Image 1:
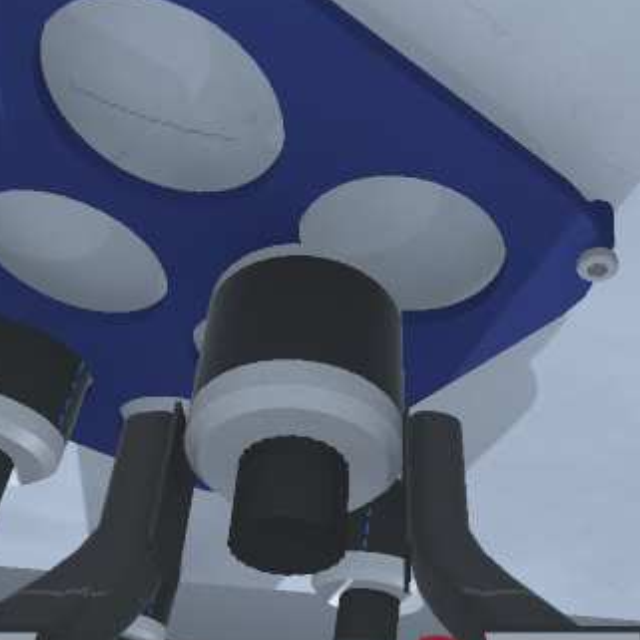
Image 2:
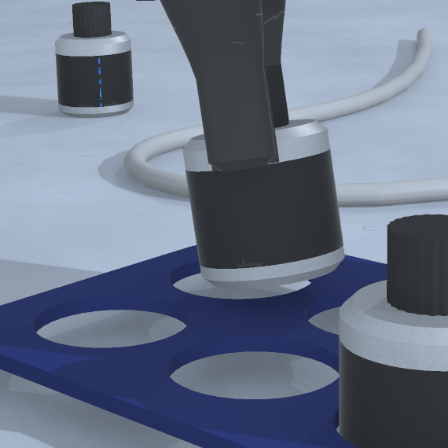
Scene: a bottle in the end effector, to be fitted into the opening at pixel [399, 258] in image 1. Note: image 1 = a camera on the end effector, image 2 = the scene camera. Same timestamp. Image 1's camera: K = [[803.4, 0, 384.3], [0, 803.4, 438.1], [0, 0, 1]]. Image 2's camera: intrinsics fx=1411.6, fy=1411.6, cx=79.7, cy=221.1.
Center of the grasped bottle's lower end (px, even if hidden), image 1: (307,310)
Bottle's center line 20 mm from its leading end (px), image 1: (299,409)
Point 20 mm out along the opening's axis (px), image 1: (384,368)
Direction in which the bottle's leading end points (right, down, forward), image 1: [0.00, -0.79, 0.61]
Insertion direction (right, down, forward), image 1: [0.11, -0.86, 0.50]
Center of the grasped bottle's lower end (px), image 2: (273,274)
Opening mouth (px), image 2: (241,276)
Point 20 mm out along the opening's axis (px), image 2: (239,186)
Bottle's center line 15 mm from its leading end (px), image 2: (263,203)
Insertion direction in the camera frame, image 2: [0.05, 0.96, 0.26]
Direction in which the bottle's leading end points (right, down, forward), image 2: [0.16, 0.98, 0.12]
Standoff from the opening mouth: 5 mm
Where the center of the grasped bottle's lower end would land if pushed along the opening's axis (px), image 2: (274,296)
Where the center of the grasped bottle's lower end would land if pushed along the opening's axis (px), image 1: (312,287)

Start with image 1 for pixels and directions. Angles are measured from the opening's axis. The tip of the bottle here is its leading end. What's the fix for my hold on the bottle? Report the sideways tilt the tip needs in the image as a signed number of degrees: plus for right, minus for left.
5°

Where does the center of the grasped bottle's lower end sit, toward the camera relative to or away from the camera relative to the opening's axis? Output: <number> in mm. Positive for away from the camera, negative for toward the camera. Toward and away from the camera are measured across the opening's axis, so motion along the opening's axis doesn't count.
10

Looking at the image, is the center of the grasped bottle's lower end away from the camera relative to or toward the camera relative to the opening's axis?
Away

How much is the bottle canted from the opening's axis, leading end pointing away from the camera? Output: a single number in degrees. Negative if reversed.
9

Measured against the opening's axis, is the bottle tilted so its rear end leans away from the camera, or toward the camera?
Toward

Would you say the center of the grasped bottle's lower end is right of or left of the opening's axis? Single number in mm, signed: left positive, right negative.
12

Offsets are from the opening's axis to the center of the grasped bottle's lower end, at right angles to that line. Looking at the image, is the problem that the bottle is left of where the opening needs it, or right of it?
It's left of it.
